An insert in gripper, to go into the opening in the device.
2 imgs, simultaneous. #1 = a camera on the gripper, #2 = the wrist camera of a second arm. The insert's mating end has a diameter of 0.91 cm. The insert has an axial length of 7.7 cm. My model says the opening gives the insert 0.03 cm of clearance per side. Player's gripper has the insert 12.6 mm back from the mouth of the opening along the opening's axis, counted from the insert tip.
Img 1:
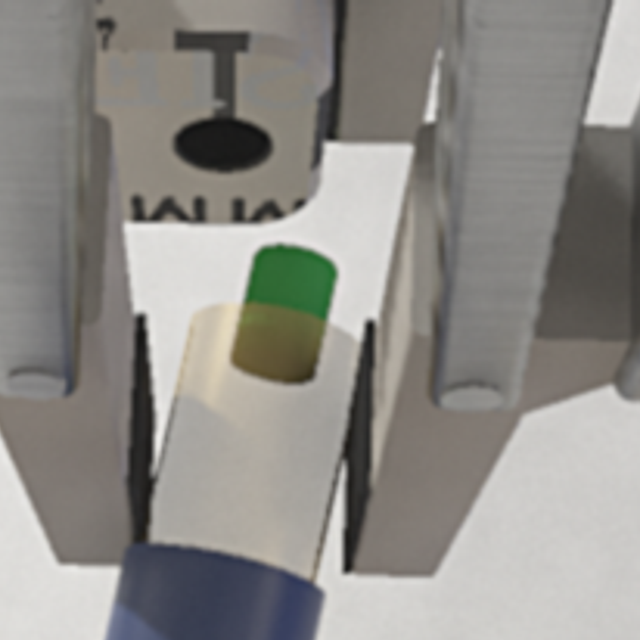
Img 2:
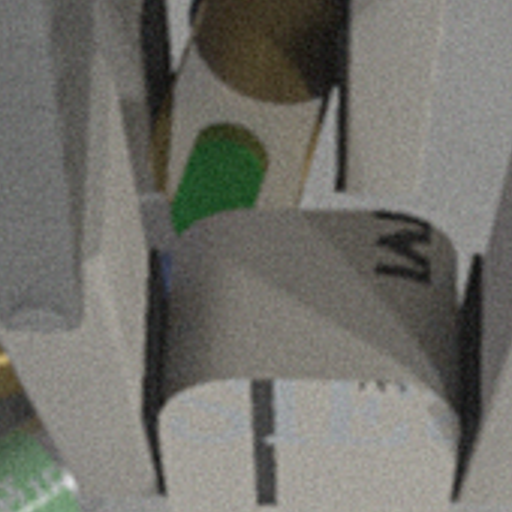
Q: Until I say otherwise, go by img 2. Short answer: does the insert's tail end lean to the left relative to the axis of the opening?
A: No

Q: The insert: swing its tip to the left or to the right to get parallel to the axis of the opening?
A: Right

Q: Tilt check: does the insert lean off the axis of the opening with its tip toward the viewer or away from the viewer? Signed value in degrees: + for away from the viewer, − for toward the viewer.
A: -5

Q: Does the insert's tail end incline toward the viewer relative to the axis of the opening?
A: No

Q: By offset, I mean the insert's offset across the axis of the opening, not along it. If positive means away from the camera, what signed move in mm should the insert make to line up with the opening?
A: -0.9 mm

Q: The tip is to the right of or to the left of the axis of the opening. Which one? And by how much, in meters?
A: Left, 0.0081 m

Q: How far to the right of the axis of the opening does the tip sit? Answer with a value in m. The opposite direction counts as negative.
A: -0.0081
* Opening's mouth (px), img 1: [222, 145]
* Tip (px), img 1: [296, 262]
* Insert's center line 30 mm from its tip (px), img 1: [232, 542]
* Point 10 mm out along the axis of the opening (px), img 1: [218, 235]
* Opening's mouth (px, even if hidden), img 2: [275, 312]
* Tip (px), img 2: [207, 223]
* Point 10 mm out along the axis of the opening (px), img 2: [278, 240]
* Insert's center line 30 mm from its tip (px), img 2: [266, 50]
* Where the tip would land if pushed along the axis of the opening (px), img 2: [201, 313]
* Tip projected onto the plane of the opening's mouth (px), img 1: [300, 149]
